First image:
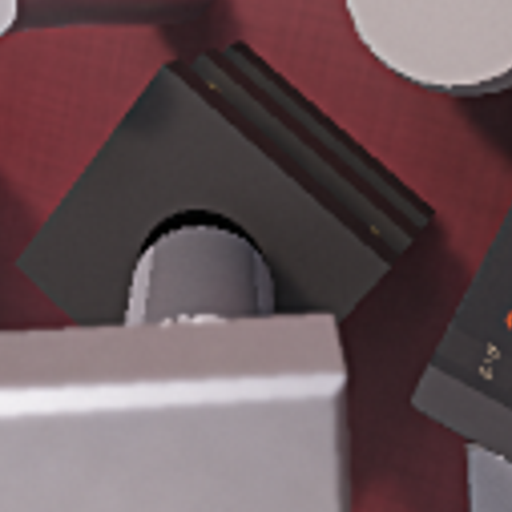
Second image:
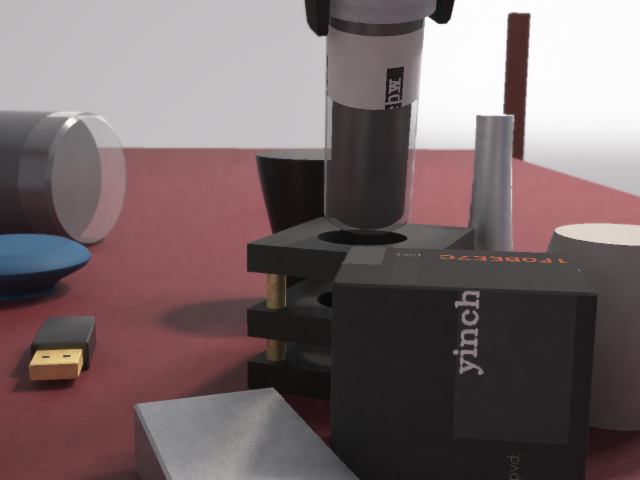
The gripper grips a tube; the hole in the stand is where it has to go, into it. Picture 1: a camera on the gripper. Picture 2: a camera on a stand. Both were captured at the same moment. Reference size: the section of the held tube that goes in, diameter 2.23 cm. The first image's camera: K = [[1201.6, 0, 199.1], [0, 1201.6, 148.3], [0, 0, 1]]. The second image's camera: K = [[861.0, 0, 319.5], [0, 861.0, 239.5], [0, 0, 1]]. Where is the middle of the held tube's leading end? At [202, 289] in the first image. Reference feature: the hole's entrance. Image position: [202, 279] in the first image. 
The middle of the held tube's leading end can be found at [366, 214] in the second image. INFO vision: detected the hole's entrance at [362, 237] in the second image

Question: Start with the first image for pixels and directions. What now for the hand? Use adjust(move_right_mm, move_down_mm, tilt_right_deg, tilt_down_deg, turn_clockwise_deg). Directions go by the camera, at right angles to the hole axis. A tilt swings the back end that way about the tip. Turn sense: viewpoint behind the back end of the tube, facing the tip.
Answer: adjust(-2.4, 0.4, -21, -6, 0)
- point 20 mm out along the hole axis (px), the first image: [153, 316]
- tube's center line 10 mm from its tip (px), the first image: [201, 316]
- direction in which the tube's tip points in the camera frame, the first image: [0.01, -0.29, 0.96]
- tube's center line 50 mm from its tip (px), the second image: [375, 25]
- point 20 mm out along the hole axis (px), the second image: [363, 160]
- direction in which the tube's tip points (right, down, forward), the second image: [-0.01, 0.85, 0.53]
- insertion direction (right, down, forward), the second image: [-0.01, 0.98, 0.18]
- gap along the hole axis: 6.2 mm
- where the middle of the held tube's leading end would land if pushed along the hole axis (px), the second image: [366, 238]
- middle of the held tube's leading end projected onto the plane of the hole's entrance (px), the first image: [215, 278]
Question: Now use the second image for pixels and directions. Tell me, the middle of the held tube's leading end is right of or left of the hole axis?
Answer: right
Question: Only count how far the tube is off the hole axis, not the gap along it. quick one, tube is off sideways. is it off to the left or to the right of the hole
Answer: to the right
